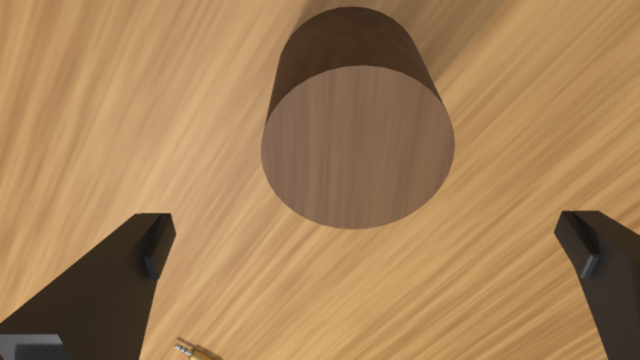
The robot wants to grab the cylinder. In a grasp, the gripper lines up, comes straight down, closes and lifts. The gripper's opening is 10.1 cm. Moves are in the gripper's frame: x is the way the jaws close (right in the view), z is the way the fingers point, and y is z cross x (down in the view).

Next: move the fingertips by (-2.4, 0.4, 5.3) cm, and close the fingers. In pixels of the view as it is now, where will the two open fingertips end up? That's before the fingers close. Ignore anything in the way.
(148, 134) and (425, 132)

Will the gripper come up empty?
Yes.

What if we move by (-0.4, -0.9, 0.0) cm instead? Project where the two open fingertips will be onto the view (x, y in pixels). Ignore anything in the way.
(152, 195) and (552, 193)
